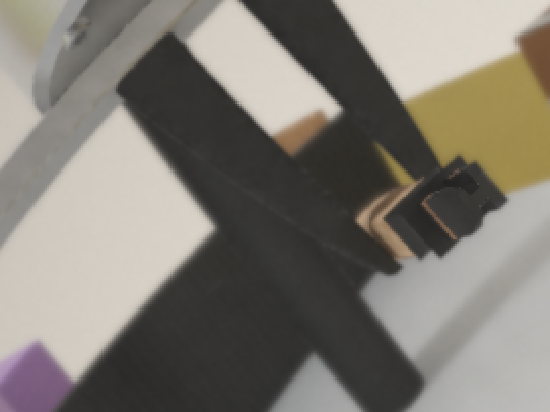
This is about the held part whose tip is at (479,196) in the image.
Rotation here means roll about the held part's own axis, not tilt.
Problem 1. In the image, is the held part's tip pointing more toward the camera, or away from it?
toward
